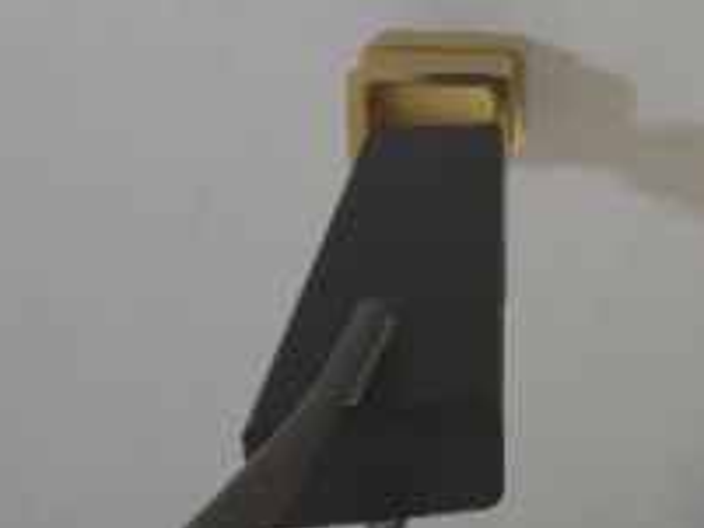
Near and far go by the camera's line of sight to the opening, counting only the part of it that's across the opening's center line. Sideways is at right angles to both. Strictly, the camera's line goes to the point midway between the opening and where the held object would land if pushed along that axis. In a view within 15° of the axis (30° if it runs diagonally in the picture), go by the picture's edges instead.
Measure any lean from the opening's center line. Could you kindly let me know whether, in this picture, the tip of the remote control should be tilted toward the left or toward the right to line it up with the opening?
The tip should be tilted toward the right.

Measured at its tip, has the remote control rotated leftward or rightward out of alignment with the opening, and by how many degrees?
Leftward, 6°

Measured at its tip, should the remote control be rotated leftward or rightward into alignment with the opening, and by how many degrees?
Rightward, 6°

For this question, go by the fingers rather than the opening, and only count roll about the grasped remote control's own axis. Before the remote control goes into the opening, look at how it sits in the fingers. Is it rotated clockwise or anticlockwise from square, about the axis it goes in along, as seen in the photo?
It's rotated clockwise from square.

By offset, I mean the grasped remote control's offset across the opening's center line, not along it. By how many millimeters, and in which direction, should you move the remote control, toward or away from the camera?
3 mm away from the camera

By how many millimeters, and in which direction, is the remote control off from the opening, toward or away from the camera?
3 mm toward the camera

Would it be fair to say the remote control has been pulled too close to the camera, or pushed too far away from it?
pulled

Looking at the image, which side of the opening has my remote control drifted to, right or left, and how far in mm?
Right, 6 mm

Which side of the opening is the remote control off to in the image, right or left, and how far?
Right, 6 mm

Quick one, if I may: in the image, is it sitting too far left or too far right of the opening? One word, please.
right
